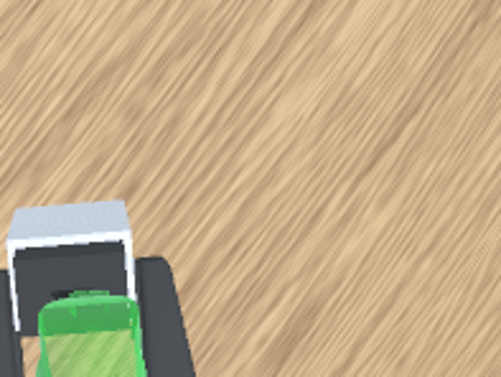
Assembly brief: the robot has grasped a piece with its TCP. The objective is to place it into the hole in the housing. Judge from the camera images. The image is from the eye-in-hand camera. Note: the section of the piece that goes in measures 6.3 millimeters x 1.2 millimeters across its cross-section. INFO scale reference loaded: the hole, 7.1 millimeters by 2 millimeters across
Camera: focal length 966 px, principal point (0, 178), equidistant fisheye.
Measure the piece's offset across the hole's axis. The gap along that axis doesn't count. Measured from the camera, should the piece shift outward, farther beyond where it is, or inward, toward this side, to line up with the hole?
Outward
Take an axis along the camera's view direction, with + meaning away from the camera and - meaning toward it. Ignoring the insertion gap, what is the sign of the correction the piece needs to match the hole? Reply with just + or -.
+
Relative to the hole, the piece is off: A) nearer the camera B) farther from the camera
A
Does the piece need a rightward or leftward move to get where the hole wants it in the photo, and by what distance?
Leftward, 2.9 mm
